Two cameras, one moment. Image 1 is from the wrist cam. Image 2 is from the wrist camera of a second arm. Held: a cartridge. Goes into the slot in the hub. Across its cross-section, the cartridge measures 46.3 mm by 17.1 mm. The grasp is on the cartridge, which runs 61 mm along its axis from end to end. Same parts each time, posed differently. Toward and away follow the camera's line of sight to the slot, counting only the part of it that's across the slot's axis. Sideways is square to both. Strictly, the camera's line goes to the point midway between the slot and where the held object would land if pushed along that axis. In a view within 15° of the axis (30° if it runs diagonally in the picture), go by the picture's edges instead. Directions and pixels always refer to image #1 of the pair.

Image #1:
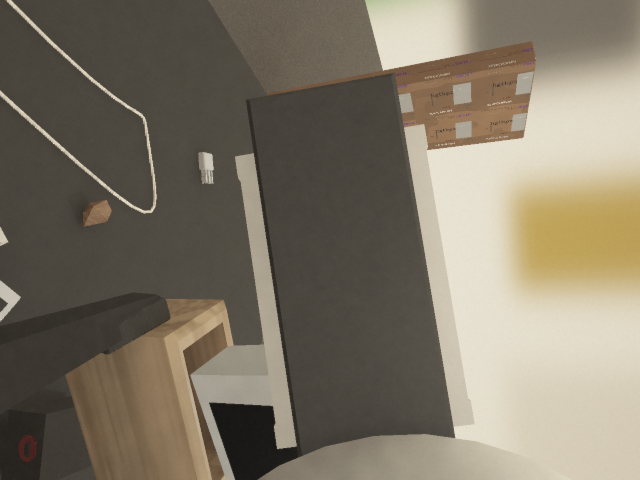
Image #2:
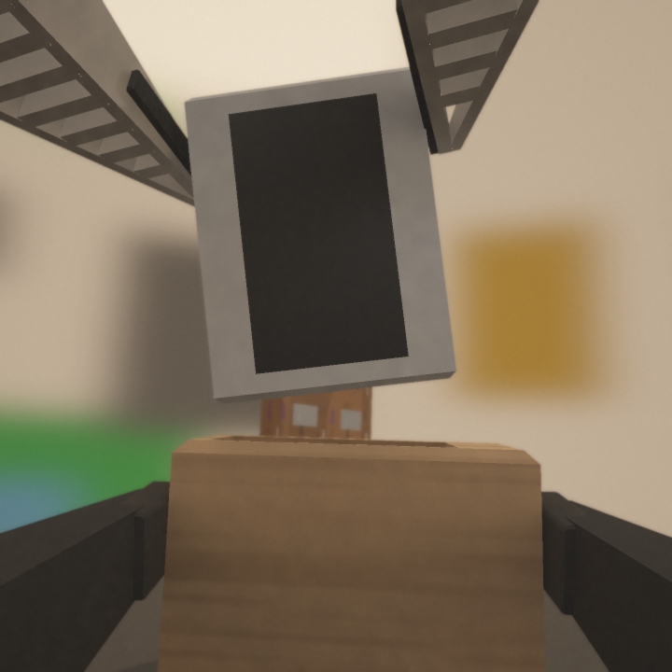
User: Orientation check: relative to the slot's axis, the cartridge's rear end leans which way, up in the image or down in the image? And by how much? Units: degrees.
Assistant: Up, 3°

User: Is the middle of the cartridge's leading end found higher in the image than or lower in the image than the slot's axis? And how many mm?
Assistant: Lower, 7 mm

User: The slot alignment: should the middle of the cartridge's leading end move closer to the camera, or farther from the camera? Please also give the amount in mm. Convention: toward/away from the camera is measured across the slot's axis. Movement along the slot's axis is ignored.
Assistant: Farther, 6 mm
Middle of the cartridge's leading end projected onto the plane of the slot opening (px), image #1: (202, 422)
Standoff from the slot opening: 11 mm

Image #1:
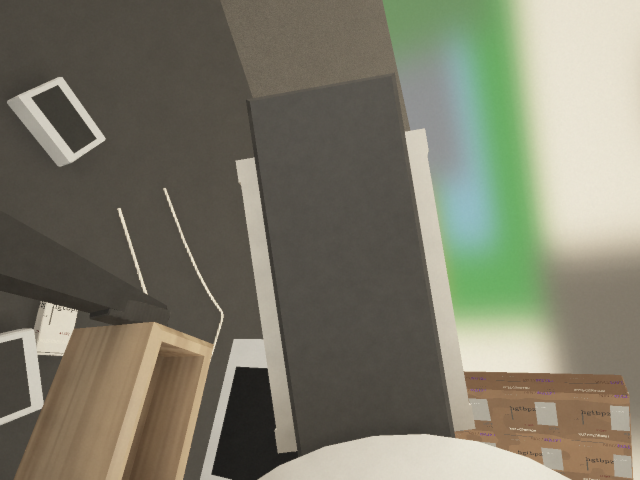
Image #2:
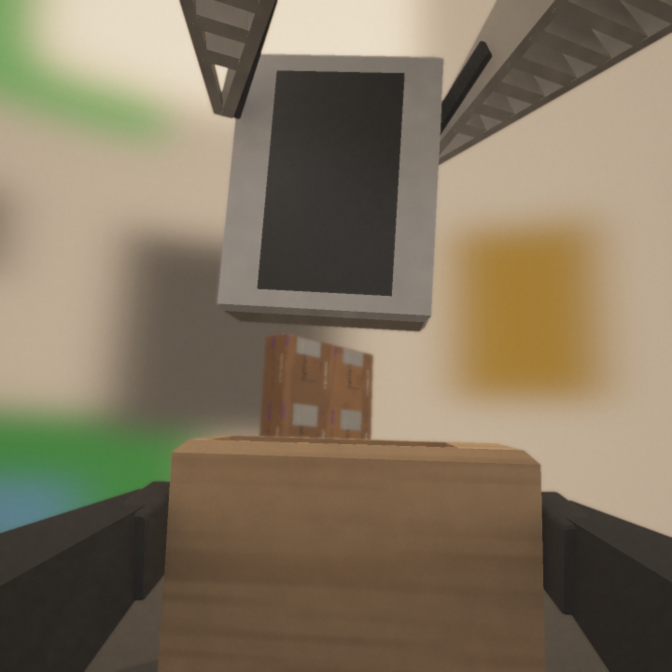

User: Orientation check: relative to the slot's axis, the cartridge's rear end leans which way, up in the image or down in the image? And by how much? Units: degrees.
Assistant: Down, 2°

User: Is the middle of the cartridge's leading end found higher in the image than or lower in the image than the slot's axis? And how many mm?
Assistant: Higher, 3 mm

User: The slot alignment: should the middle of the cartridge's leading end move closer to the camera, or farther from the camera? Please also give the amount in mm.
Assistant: Closer, 3 mm
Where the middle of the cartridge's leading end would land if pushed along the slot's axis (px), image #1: (173, 414)
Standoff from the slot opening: 27 mm

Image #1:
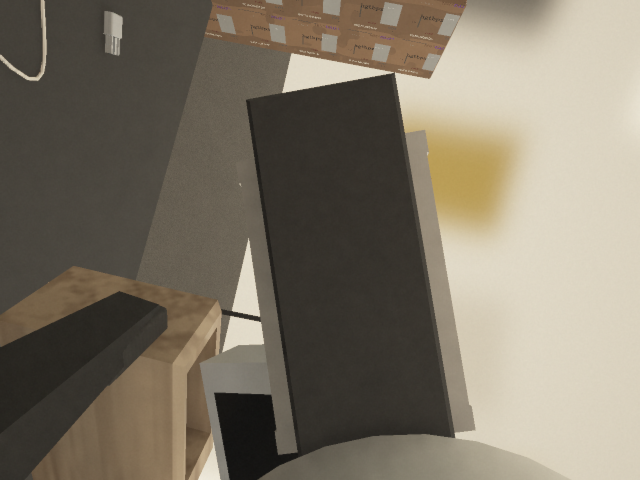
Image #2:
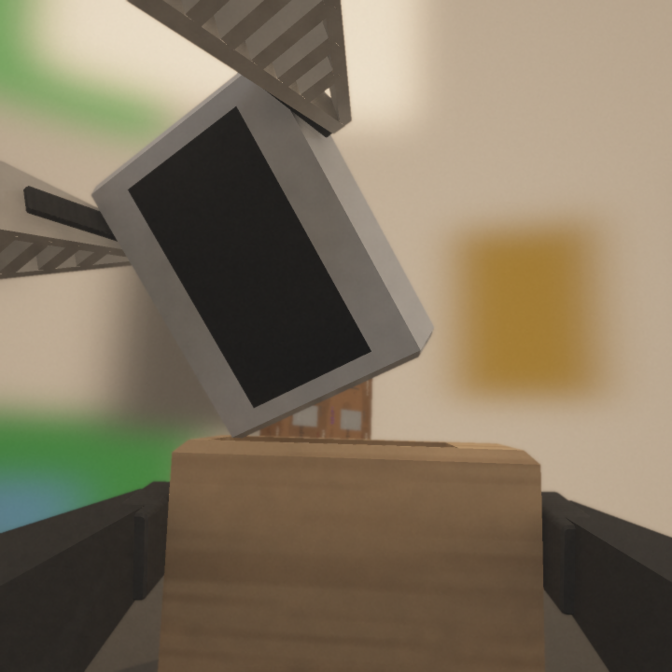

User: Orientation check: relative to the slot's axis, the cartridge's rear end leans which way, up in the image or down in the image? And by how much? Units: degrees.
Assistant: Up, 7°

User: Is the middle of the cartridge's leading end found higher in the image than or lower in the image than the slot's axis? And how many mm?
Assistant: Lower, 3 mm

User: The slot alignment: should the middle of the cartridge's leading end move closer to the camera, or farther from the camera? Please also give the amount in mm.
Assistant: Farther, 2 mm
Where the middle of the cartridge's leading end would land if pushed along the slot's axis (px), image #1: (195, 417)
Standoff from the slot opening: 11 mm

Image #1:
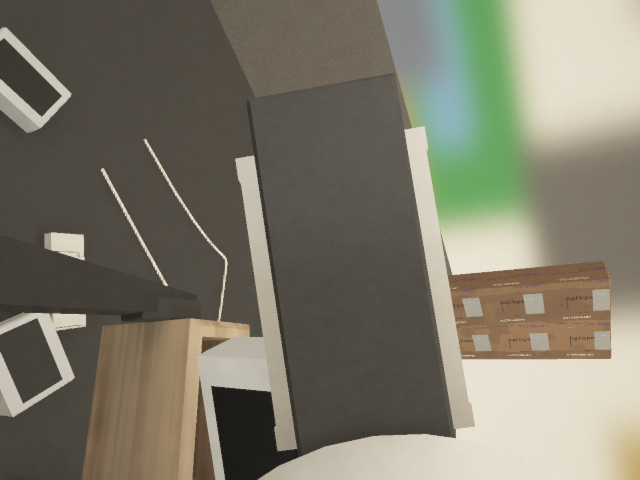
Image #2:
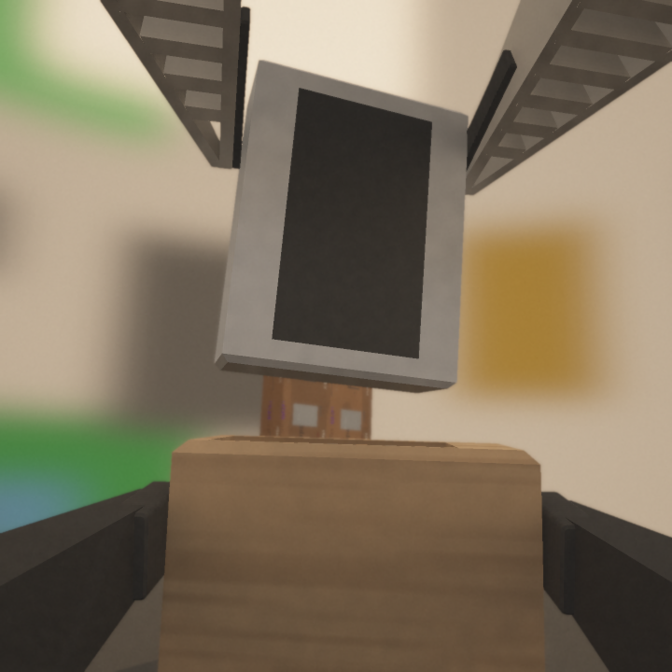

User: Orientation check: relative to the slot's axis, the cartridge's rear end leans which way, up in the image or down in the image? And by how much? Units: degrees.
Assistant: Down, 2°

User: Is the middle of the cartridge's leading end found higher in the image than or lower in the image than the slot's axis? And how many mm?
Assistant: Lower, 2 mm

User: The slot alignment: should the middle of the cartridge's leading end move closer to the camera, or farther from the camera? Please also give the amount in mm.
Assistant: Farther, 11 mm
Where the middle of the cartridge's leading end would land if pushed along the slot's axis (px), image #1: (195, 416)
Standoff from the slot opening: 13 mm
